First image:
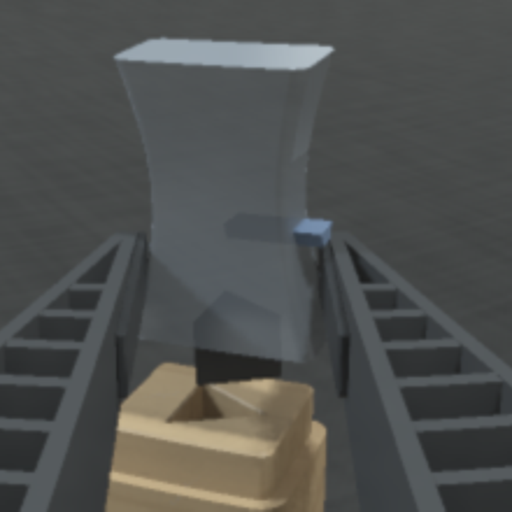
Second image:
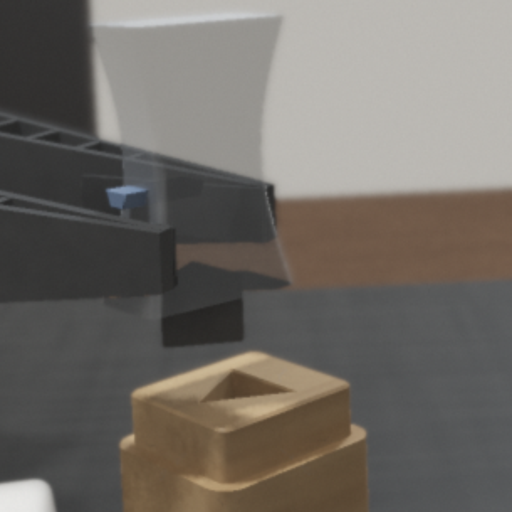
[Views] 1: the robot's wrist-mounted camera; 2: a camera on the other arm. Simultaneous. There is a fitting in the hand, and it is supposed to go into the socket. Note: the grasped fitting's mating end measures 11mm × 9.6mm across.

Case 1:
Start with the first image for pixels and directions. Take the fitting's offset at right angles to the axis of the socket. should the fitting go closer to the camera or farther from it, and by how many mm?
farther from the camera, 4.0 mm

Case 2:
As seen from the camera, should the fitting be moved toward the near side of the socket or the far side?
far

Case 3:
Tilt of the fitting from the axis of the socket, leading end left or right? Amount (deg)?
Right, 2 degrees

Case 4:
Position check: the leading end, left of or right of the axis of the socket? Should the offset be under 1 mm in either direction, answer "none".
Right

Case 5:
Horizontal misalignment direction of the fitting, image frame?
right
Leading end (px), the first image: (235, 371)
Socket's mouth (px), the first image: (211, 405)
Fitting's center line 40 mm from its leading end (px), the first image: (225, 79)
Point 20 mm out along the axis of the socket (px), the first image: (210, 273)
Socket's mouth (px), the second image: (240, 387)
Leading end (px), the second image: (200, 338)
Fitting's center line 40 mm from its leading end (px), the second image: (188, 43)
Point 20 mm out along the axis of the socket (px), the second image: (233, 243)
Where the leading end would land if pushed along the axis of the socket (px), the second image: (203, 390)
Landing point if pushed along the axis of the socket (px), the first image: (235, 419)
